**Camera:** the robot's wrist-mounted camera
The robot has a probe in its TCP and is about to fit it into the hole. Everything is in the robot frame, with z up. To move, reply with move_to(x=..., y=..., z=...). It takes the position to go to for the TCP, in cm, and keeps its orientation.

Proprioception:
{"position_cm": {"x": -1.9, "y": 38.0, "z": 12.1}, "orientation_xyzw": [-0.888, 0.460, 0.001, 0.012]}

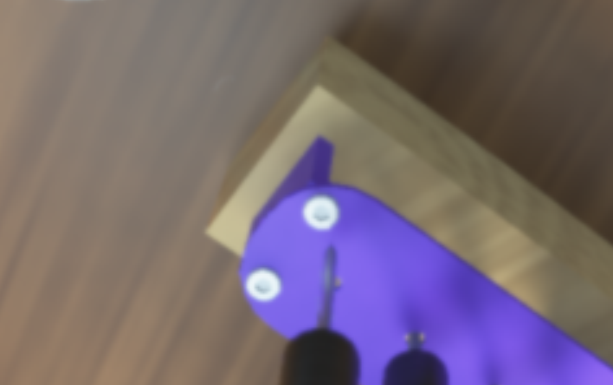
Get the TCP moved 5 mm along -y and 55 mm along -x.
move_to(x=-7.4, y=37.5, z=12.1)

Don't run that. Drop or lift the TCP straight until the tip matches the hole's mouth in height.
move_to(x=-1.9, y=38.0, z=11.9)
